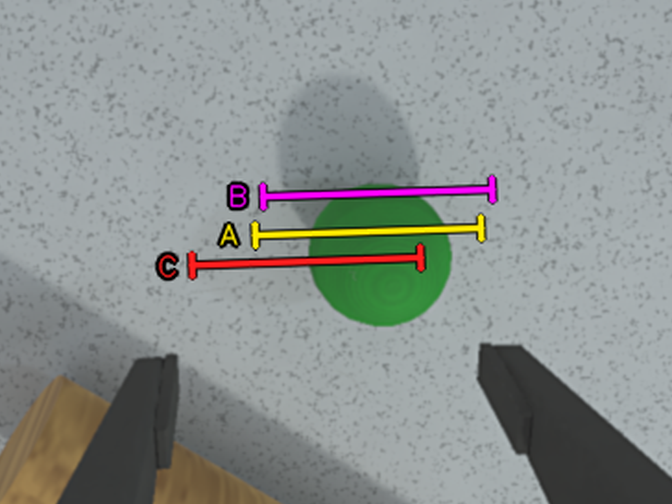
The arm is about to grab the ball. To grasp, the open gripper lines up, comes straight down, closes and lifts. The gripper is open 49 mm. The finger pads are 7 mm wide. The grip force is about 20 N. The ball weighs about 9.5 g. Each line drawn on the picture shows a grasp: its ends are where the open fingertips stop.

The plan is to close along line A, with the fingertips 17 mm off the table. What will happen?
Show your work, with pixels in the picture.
Open fingertips: [255, 235] and [481, 228]
Way in: clear.
The fingers overlap it by 14 mm from their tips.
Width at the pads: 29 mm
Once gripped, the pads press on it about 20° from head-on.
Weight: about 9.5 g
Center of mass: [378, 253], 6 mm horizontally from the middle of where it's gripped
The pads can hold that.
Answer: It's held firmly, and lifts cleanly.
